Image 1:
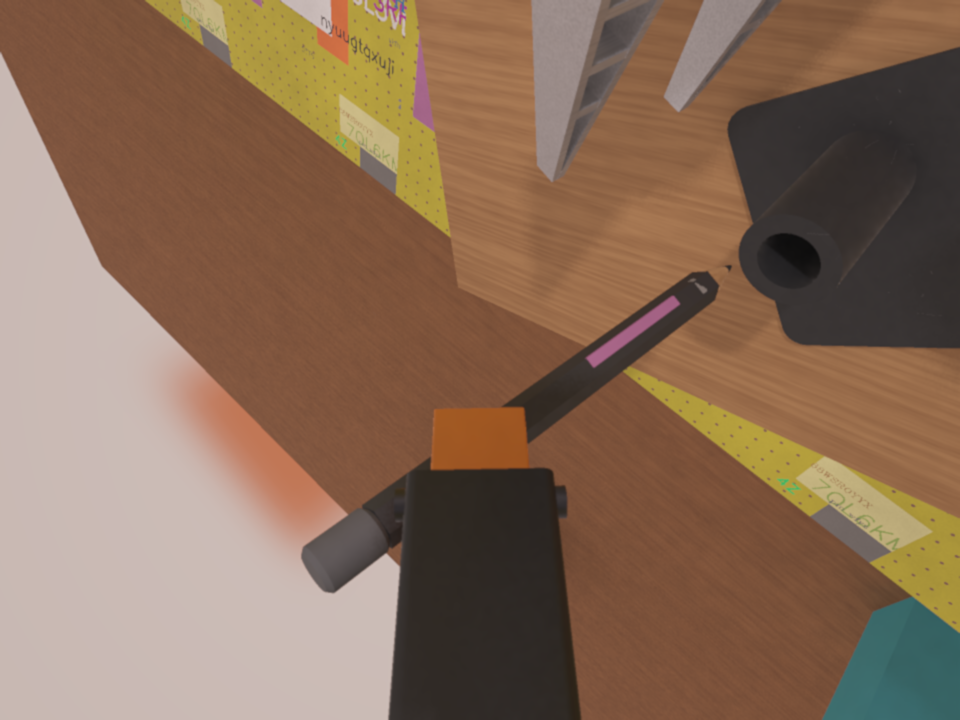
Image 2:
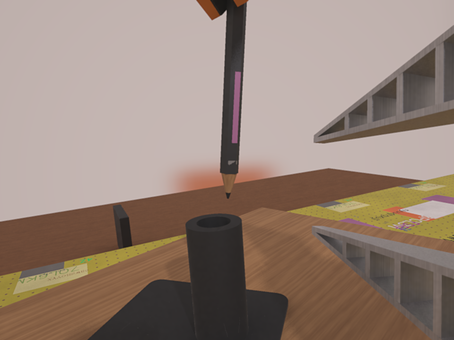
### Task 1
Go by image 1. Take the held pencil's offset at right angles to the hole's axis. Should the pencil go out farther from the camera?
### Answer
No

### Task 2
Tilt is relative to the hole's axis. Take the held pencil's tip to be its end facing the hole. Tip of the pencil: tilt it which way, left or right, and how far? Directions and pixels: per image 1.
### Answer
6.1° to the left

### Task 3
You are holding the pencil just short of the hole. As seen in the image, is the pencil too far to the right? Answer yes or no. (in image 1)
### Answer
No

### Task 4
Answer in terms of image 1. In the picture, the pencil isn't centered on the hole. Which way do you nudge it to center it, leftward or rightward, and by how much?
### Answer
Rightward, 10 mm

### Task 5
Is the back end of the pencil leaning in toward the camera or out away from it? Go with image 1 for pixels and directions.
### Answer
toward

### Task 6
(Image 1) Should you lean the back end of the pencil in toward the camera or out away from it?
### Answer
away
